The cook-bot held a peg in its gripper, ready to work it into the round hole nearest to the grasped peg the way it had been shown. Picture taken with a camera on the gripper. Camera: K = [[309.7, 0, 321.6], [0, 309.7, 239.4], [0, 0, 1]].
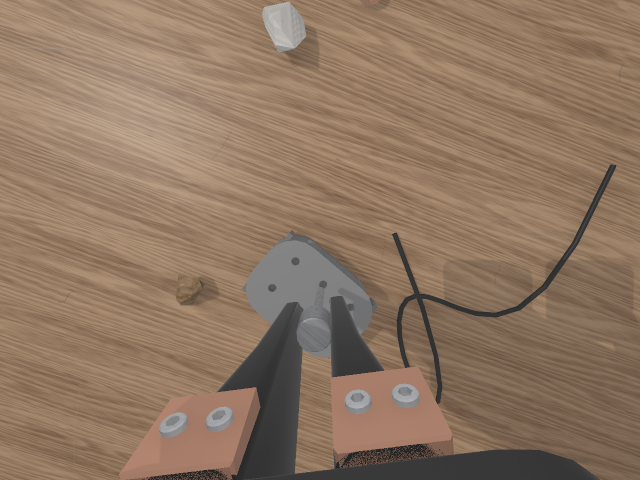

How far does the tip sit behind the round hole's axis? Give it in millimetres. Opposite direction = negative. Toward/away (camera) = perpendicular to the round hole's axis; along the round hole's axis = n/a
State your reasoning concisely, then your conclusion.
Tip at (320, 290), round hole at (323, 284)
Gap along the axis ≈ 18.7 mm
Pushed straight in, it lands at (321, 281)
Its miss has a component of 3.7 px toward the viewer
Scale that way ≈ 1.58 px/mm
Offset = 3.7 / 1.58 = 2.3 mm
=> -2.3
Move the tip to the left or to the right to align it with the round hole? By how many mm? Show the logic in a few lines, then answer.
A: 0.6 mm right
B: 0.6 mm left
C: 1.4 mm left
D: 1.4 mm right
Tip at (320, 290), round hole at (323, 284)
Gap along the axis ≈ 18.7 mm
Pushed straight in, it lands at (321, 281)
Its miss has a component of 2.3 px to the left
Scale that way ≈ 1.63 px/mm
Offset = 2.3 / 1.63 = 1.4 mm
=> D
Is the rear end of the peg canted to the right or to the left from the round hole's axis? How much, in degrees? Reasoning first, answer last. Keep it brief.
Tip at (320, 290)
50 mm back along its center line: (314, 330)
If it were straight, that would be at (319, 330)
The difference has a component of 4.6 px to the left
At about 2.55 px/mm, that's 4.6 / 2.55 = 1.8 mm
Its rear end leans asin(1.8 / 50) = 2° that way, so its tip points to the right
=> left, 2°
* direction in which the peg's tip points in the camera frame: [0.04, -0.15, 0.99]
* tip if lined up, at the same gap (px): (323, 294)
